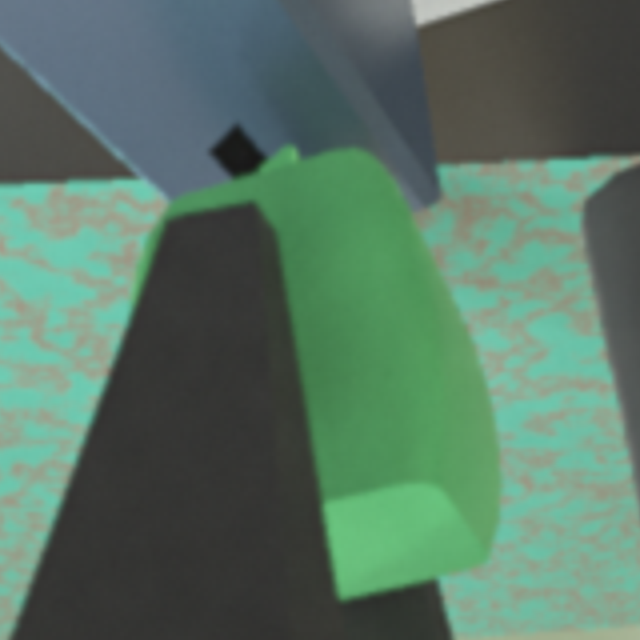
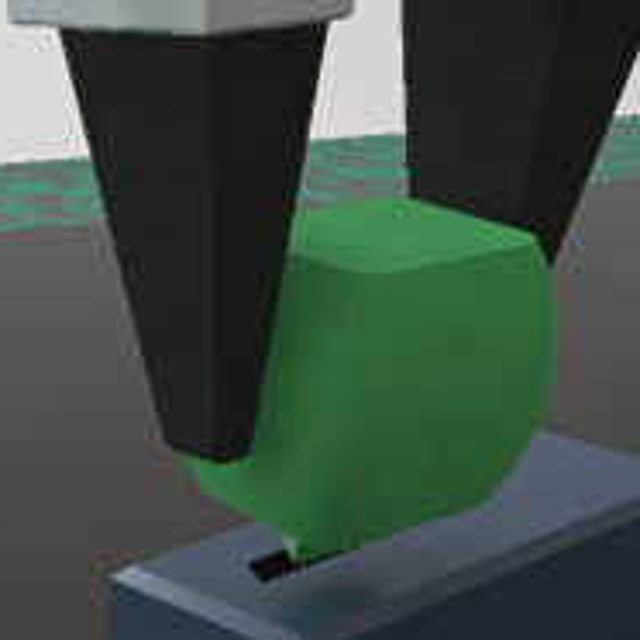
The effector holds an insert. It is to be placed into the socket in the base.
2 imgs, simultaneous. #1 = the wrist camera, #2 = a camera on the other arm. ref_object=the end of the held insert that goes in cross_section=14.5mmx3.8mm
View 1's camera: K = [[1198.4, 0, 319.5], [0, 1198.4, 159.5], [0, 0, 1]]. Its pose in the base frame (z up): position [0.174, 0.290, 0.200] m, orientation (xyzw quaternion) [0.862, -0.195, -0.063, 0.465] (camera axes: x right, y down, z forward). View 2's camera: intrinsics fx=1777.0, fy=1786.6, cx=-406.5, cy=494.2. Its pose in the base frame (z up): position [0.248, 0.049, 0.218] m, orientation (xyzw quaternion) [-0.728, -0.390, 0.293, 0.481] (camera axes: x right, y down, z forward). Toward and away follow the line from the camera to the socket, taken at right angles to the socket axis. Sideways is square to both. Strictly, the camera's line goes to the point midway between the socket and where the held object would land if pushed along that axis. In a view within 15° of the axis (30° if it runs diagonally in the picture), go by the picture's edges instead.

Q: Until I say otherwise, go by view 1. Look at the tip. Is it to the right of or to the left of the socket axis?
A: Right
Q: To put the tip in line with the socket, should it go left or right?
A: Left
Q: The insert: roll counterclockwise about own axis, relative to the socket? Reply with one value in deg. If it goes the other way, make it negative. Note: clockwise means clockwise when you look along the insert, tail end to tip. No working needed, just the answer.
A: -6
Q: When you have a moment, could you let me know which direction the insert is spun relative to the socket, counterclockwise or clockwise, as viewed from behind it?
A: Clockwise
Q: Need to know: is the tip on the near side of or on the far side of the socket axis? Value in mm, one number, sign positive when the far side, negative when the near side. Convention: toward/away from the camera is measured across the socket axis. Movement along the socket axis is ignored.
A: -1.8
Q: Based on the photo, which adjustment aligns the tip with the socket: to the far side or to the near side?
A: Far side
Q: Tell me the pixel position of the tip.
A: (295, 187)
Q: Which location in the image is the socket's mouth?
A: (253, 172)
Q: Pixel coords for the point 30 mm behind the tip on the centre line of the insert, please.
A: (342, 503)
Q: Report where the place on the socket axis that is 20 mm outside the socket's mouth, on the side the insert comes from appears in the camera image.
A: (262, 365)
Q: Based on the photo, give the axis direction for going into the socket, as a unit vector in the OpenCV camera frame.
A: [-0.07, -0.83, 0.56]
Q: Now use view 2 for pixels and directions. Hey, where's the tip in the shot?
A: (331, 543)
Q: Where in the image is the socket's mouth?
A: (293, 558)
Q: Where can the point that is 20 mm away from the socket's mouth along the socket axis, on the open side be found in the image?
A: (311, 382)
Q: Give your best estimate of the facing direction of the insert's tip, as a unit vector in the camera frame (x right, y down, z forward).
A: [0.03, 0.91, 0.42]
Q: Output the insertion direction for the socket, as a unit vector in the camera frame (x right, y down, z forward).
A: [0.05, 0.93, 0.37]
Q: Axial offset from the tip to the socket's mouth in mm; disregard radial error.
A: 3.2 mm
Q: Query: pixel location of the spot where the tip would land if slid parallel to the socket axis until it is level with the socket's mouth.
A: (328, 570)
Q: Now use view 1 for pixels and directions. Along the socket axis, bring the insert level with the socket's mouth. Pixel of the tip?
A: (293, 158)
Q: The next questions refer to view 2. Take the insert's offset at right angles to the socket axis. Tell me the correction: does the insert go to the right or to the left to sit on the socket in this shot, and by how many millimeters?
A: To the left, 3.6 millimeters
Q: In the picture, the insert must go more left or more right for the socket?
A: More left
